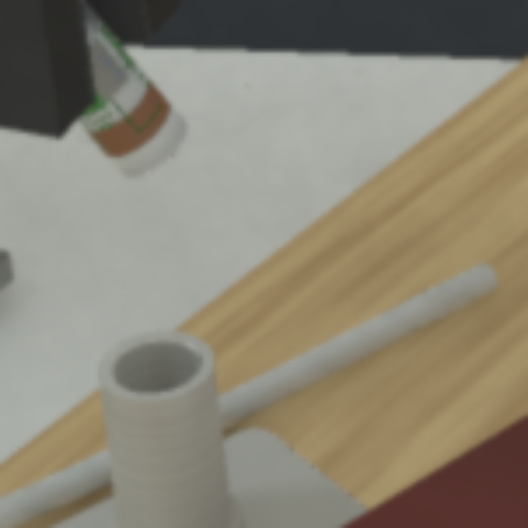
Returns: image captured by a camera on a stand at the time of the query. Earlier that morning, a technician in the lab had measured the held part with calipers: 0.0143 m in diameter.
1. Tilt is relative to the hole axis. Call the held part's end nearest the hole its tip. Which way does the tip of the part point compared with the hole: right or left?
Right

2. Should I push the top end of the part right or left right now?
Right

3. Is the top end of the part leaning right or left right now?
Left

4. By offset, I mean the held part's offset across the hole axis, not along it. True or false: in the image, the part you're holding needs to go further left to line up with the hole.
True
